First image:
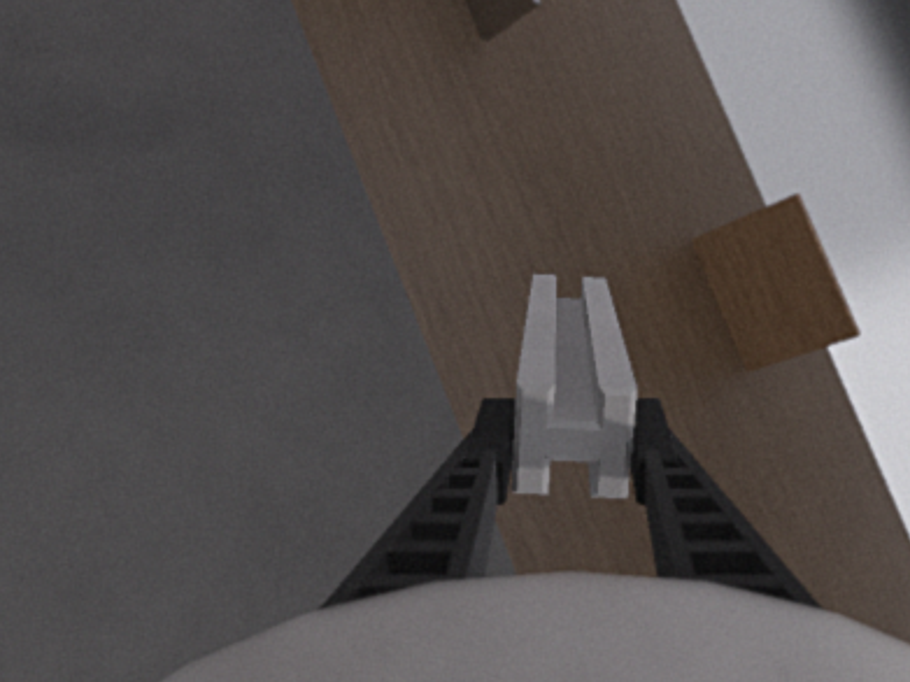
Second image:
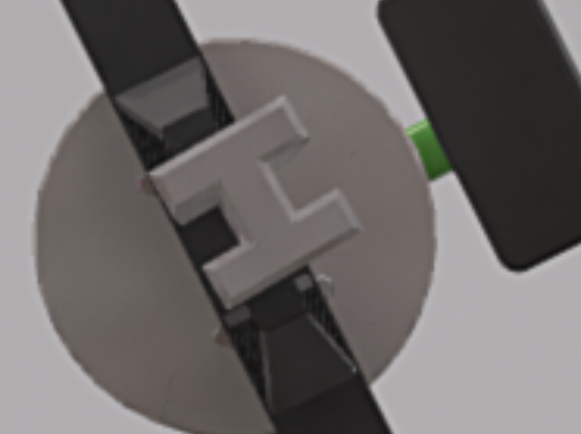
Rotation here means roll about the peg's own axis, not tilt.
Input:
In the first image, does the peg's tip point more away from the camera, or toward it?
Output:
away

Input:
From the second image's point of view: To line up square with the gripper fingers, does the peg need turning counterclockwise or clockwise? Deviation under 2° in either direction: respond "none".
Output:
clockwise
